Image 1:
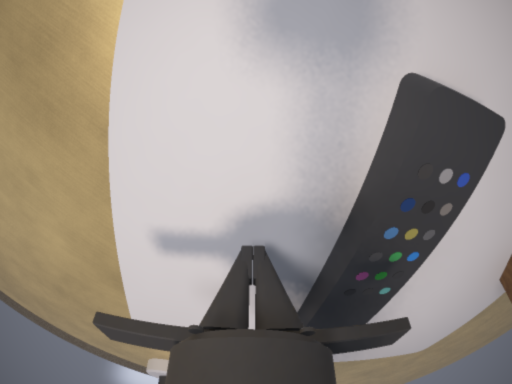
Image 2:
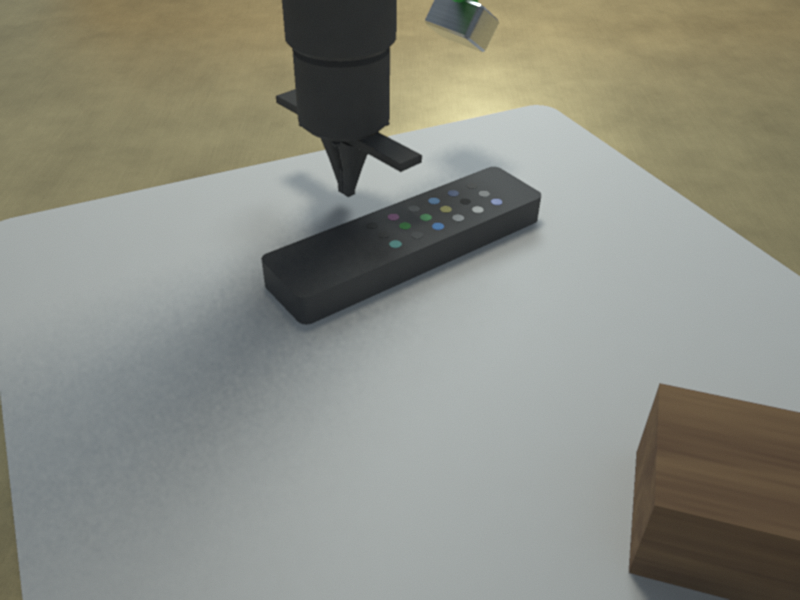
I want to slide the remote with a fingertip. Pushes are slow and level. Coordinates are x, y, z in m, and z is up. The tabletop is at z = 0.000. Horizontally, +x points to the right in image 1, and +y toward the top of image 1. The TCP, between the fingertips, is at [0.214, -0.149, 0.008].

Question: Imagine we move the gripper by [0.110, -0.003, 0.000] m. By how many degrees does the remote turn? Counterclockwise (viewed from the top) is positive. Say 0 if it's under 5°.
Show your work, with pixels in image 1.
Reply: The push goes from [253, 249] to [436, 243].
In image 1, it goes mostly right.
The center of mass is at [378, 257].
The push's line passes above the center of mass.
Pushing right, above the center of mass, turns it clockwise.
Answer: -33

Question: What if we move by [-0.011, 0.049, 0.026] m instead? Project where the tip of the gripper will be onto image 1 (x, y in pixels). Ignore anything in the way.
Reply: [211, 207]

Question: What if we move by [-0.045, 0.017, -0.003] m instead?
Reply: [158, 218]

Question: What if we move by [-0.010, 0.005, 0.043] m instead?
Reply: [225, 326]

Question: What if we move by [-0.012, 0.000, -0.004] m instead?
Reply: [228, 242]
